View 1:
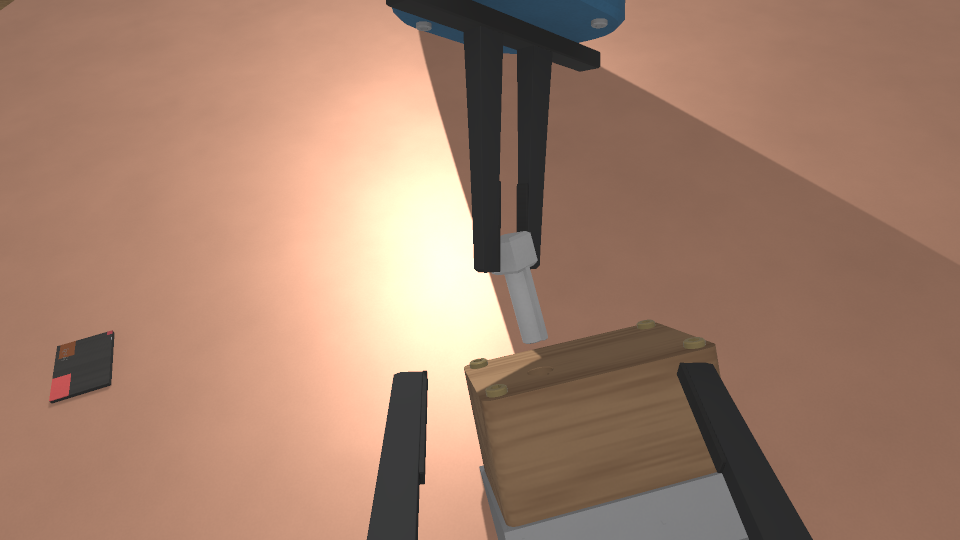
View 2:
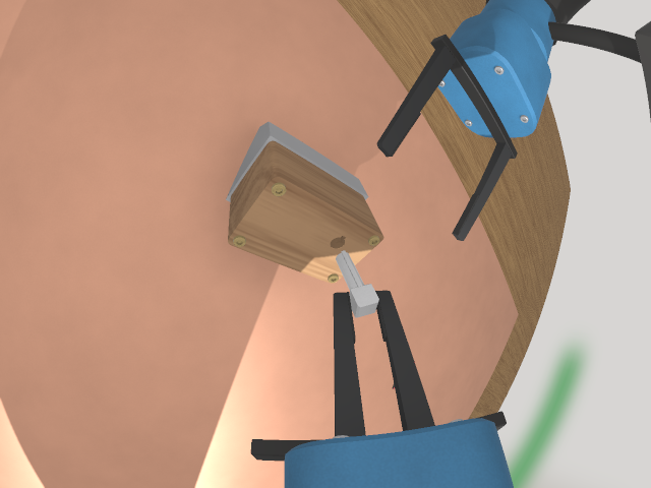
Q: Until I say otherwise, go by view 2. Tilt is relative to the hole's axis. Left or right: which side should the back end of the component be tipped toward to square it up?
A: Left
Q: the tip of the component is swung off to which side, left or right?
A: left
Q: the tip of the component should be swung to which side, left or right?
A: right
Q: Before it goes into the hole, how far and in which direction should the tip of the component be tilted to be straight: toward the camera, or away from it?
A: 2° away from the camera
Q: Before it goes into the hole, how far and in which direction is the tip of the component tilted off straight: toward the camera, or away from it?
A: 2° toward the camera
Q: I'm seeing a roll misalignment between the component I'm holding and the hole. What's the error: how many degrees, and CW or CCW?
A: 39° CCW
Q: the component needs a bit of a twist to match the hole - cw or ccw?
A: cw
